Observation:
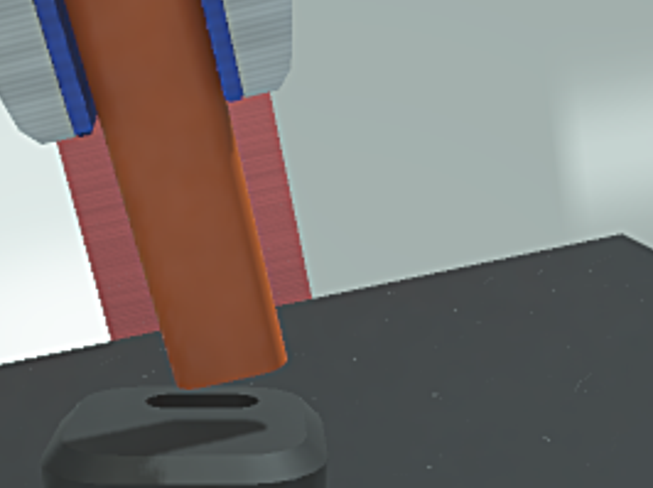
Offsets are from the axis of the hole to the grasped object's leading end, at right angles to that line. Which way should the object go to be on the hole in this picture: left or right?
left
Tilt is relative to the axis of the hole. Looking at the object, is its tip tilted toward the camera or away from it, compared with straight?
away
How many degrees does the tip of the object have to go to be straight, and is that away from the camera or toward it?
10.0°, toward the camera
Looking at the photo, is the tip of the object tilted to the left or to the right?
To the right.
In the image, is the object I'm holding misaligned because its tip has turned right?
Yes
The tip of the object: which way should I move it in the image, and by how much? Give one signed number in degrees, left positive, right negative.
13.0°
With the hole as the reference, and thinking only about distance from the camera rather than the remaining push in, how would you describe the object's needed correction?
Further from the camera
